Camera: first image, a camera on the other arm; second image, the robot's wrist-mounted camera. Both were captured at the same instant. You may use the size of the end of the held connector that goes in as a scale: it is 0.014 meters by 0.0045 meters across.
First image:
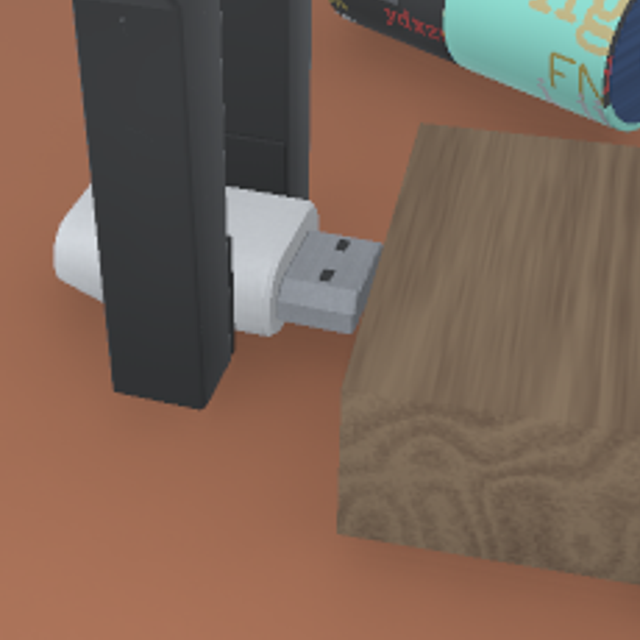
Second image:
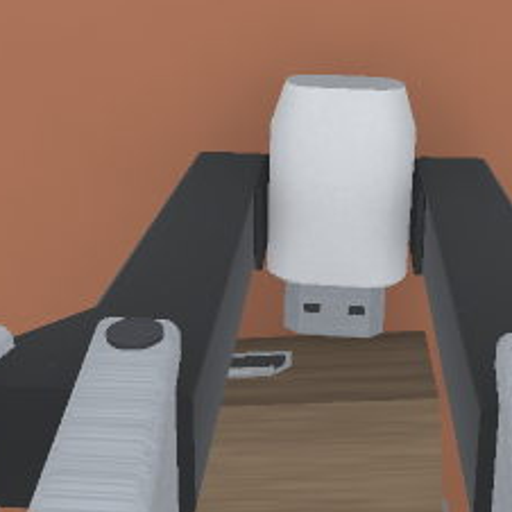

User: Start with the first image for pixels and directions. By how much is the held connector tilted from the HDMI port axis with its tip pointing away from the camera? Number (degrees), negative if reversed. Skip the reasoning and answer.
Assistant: -5.3
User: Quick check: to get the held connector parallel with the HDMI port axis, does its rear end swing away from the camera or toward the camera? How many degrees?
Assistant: toward, 5.3 degrees
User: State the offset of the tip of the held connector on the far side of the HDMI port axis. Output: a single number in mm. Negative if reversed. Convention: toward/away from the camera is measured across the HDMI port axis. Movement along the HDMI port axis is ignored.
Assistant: +13
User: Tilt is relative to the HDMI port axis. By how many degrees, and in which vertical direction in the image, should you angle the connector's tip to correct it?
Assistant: 3.2° up
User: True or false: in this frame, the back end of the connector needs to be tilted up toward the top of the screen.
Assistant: False
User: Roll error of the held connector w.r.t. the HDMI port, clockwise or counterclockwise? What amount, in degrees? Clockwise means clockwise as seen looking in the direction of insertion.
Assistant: clockwise, 1.0 degrees
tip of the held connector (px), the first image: (370, 282)
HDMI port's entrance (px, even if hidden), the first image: (377, 336)
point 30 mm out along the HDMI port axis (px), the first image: (104, 297)
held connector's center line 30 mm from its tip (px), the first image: (127, 236)
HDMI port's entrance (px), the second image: (234, 365)
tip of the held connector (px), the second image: (333, 329)
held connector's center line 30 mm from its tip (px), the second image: (343, 125)
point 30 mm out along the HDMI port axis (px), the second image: (213, 162)
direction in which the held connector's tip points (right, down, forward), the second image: [-0.03, 0.97, 0.26]
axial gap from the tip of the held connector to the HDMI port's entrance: 3 mm
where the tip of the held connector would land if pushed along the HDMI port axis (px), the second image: (334, 348)
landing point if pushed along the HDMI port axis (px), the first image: (396, 286)
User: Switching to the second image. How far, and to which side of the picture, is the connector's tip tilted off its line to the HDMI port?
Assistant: 6.2° to the left
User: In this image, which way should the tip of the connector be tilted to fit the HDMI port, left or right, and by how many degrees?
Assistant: Right, 6.2 degrees
